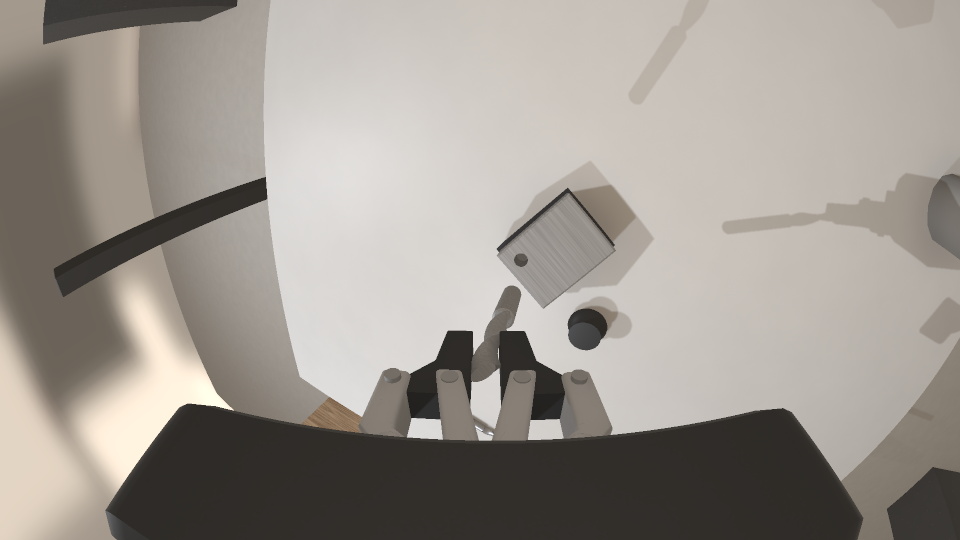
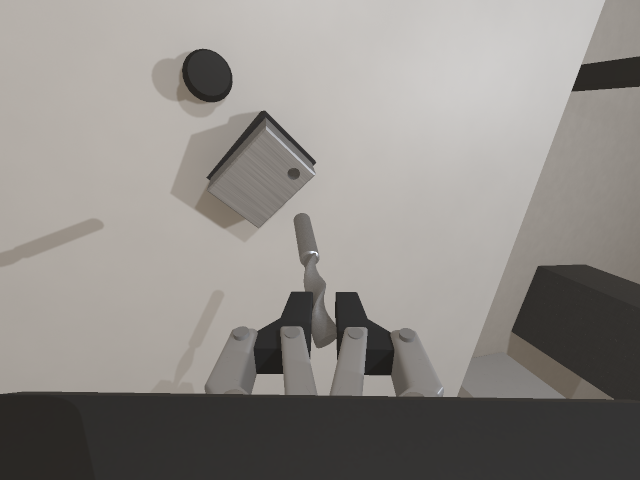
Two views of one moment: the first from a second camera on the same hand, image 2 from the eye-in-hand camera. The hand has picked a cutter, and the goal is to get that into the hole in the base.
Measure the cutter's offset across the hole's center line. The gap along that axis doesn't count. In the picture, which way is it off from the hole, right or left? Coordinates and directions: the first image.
right

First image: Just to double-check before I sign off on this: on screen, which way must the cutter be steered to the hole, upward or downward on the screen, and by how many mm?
Upward, 2.3 mm

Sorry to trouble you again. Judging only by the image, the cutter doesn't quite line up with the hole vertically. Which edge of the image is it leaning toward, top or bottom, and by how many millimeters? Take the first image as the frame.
Bottom, 2.3 mm

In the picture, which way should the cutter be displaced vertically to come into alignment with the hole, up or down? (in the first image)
Up
